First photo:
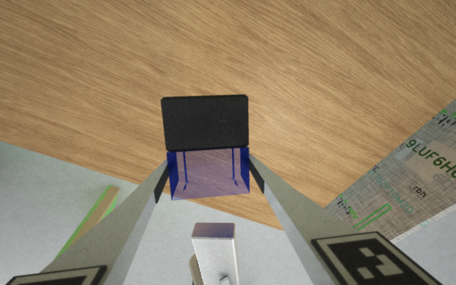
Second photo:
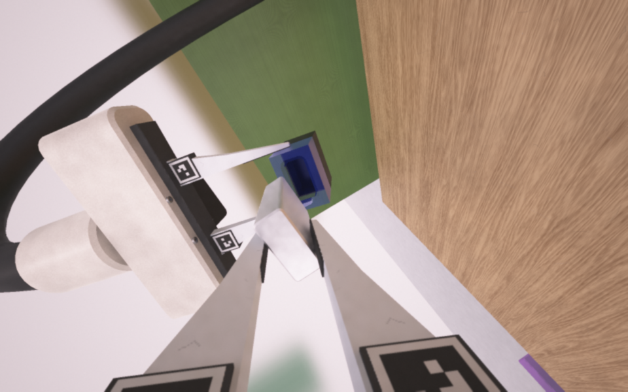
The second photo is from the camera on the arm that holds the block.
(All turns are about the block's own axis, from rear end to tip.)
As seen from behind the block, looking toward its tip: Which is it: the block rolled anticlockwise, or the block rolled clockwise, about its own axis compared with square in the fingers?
Anticlockwise
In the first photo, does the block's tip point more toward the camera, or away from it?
Toward
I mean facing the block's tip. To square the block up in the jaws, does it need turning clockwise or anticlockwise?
Anticlockwise
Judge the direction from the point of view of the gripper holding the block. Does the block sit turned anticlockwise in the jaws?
Yes
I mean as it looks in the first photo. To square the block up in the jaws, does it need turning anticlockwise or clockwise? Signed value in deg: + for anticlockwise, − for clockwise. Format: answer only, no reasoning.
31
